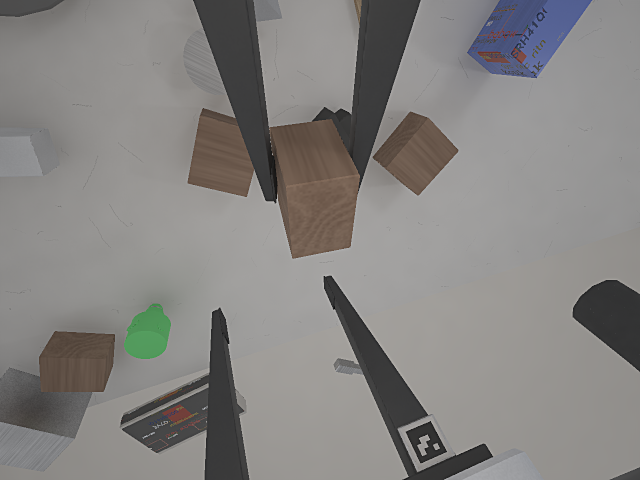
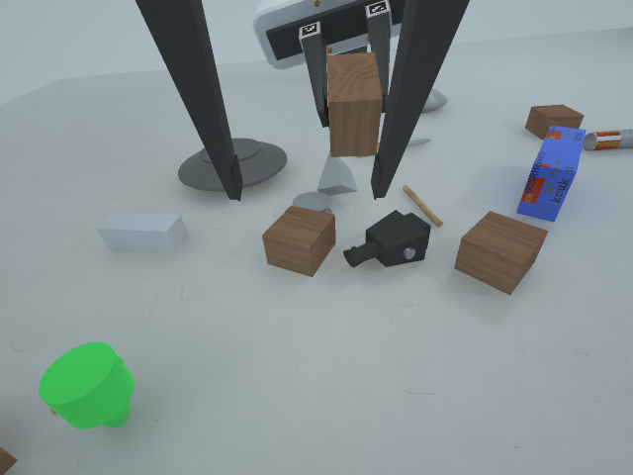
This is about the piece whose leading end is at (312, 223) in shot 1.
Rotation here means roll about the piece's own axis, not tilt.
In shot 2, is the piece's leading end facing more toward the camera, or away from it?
Toward
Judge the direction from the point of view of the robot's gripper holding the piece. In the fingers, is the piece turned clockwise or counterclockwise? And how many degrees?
Counterclockwise, 12.7°
